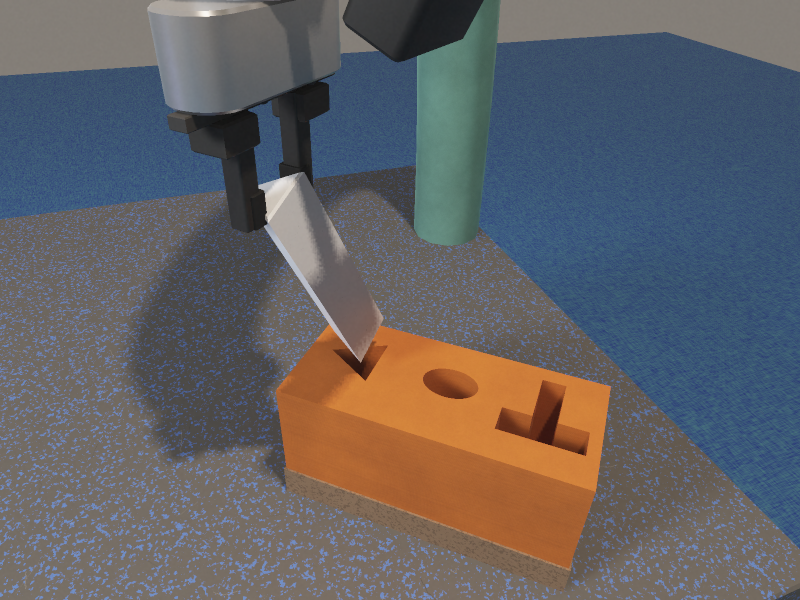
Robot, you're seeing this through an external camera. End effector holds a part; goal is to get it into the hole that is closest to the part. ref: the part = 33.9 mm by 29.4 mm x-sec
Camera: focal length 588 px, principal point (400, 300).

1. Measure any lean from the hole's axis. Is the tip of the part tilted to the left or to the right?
The tip is tilted to the right.
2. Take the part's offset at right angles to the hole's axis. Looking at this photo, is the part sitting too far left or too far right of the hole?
It's sitting too far left.
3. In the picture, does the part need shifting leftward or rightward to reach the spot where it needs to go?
It needs shifting rightward.
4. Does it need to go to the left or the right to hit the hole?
right
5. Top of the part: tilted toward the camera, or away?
Toward
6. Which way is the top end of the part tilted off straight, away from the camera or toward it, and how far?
Toward the camera, 15 degrees
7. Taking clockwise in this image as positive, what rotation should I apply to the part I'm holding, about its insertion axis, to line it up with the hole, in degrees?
-6°
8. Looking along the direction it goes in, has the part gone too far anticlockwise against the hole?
No
